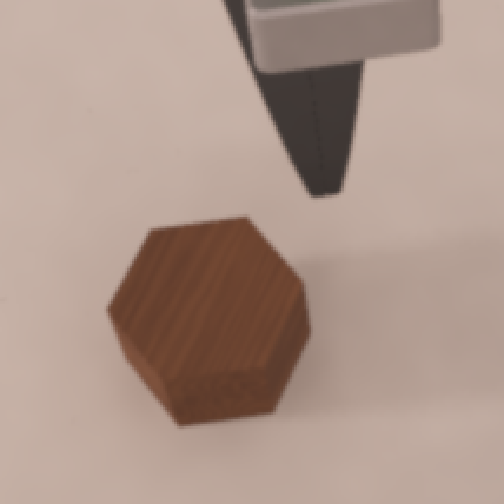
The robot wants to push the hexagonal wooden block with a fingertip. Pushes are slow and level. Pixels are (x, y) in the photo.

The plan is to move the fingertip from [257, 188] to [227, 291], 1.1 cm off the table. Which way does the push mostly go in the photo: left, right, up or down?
down

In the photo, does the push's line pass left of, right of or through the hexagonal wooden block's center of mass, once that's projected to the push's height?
Through it

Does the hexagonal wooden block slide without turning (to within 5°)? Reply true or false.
true
